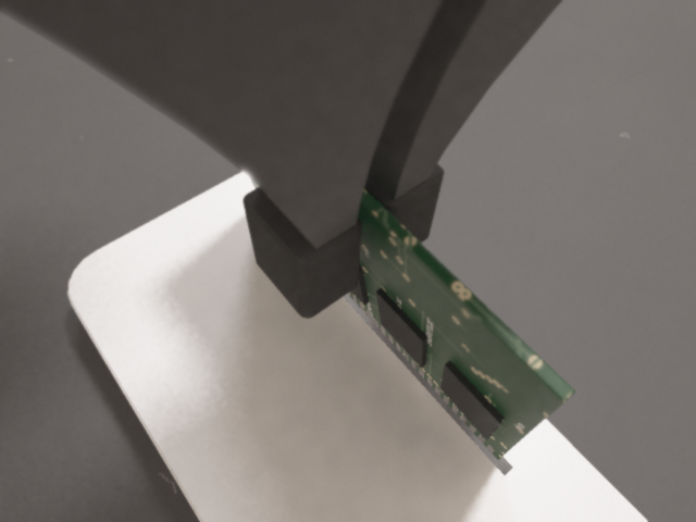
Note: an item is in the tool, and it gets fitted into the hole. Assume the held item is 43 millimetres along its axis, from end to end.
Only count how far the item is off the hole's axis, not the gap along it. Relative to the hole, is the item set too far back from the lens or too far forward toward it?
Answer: Too far back from the lens, 1.4 mm.

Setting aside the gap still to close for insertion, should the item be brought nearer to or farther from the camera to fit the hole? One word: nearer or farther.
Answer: nearer

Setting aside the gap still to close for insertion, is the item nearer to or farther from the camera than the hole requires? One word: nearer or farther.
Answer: farther

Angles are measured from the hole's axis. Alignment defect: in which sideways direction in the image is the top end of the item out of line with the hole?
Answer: Left

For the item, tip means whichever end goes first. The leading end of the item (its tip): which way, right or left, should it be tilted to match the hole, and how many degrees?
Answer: Left, 6°

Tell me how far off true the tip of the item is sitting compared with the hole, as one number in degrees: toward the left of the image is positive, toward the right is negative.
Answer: -6°

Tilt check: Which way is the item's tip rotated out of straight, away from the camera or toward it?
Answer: The tip is rotated 7° away from the camera.

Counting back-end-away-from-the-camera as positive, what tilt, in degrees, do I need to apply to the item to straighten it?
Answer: 7 degrees

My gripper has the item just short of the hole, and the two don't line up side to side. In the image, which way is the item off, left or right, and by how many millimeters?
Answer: Left, 1.5 mm

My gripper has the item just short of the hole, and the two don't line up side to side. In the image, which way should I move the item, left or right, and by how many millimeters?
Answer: Right, 1.5 mm

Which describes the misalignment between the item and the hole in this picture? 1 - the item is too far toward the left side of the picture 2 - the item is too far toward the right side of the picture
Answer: 1
